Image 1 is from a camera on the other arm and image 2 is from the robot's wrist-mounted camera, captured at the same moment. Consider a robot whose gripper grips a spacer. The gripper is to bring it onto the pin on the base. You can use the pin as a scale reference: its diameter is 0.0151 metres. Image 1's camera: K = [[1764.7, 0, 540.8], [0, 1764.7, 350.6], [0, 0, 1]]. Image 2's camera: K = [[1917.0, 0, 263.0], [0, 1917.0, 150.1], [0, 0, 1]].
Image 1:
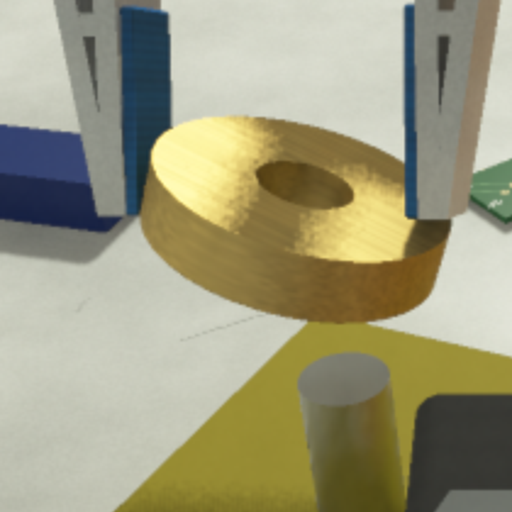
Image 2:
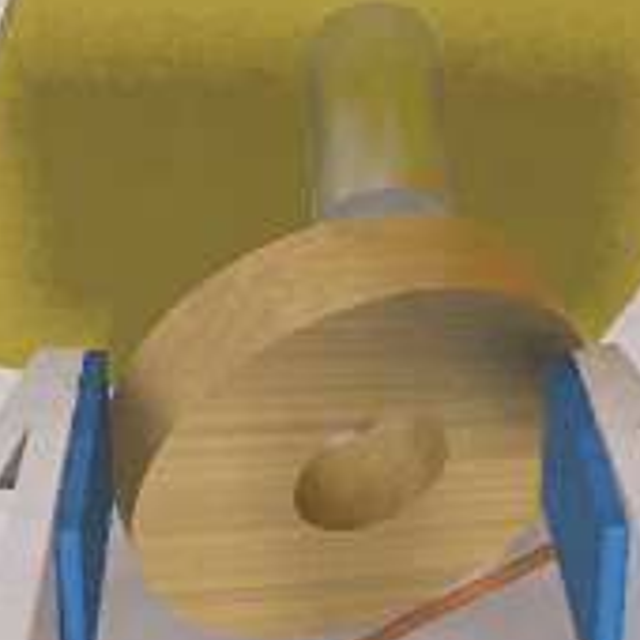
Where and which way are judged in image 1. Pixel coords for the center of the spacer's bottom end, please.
(290, 245)
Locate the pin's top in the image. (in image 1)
(343, 378)
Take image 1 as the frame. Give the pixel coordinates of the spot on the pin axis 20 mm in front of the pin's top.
(328, 273)
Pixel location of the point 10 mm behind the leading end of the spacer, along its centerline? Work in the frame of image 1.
(304, 189)
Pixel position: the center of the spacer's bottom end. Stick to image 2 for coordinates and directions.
(331, 394)
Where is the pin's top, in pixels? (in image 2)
(384, 234)
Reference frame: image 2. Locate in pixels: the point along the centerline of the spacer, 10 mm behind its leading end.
(368, 468)
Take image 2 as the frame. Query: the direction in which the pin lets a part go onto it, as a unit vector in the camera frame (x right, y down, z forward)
[-0.01, -0.75, 0.66]
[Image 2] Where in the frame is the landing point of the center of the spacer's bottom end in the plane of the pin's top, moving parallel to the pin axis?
(324, 214)
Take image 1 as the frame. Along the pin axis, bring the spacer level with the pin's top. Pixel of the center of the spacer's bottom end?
(309, 365)
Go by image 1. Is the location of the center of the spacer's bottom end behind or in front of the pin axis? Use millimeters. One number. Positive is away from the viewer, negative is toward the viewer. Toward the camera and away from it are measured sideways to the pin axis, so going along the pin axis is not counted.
5
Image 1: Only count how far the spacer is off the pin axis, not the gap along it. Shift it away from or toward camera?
Toward
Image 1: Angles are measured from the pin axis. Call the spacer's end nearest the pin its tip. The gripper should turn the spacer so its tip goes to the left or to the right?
So the tip goes to the right.
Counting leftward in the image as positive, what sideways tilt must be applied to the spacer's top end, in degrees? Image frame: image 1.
20°
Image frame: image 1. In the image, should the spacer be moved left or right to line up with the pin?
Right
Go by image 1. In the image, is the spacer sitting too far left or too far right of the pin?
Left
